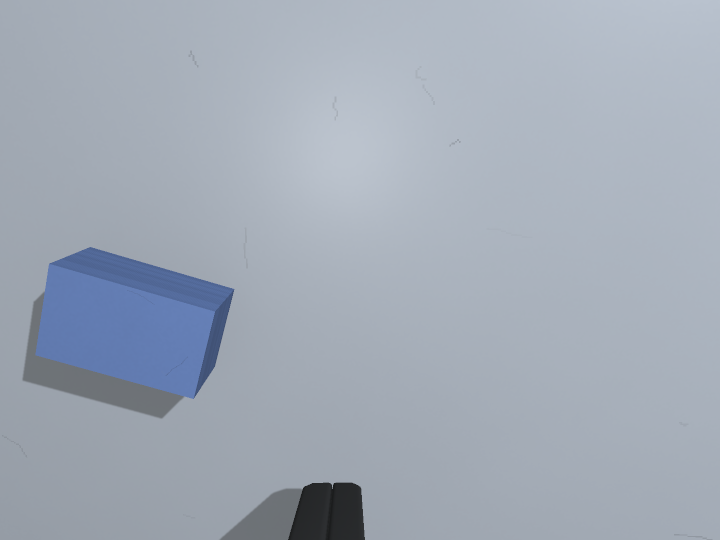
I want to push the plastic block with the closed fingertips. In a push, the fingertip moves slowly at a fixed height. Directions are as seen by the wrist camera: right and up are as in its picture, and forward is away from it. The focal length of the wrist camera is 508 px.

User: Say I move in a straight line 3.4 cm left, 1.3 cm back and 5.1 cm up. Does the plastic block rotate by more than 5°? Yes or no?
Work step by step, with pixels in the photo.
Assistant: The push goes from (332, 490) to (164, 272).
In the photo, it goes mostly up.
The center of mass is at (140, 320). Projected to the push's height, it's at (136, 323).
The push's line passes right of the center of mass.
Pushing up, right of the center of mass, turns it counterclockwise.
Answer: Yes

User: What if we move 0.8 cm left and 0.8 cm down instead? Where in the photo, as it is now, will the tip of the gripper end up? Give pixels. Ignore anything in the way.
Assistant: (296, 523)

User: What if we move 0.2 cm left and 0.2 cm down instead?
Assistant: (322, 500)

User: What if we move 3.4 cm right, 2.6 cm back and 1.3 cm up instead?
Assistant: (510, 480)

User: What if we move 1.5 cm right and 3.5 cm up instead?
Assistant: (396, 340)
